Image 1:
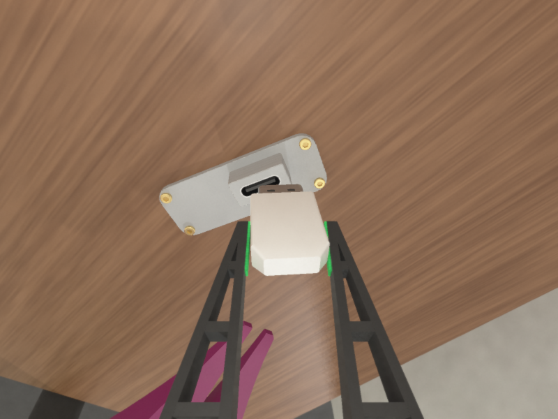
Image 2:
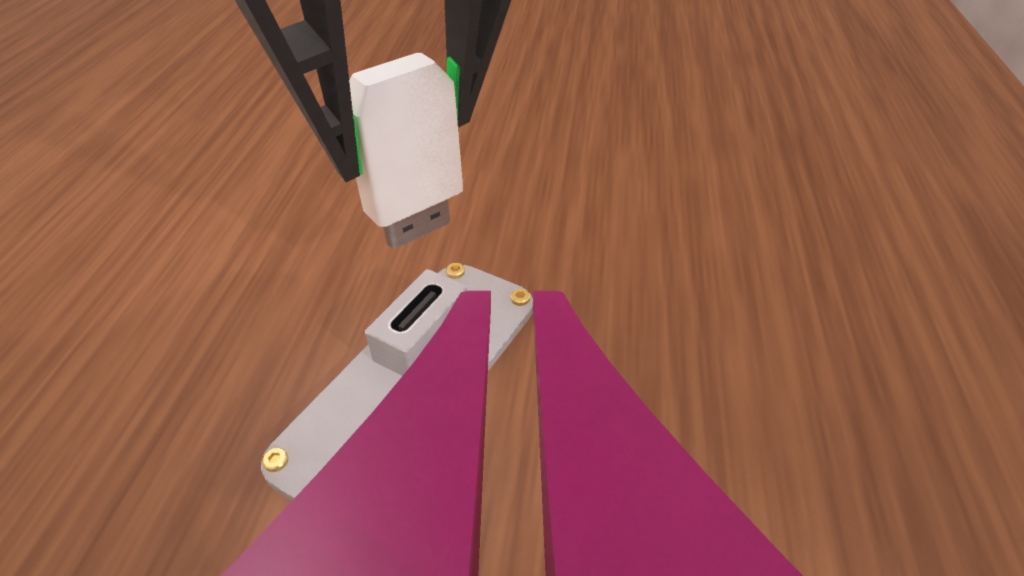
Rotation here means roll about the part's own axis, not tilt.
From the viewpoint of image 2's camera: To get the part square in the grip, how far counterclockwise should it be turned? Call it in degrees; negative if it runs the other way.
0
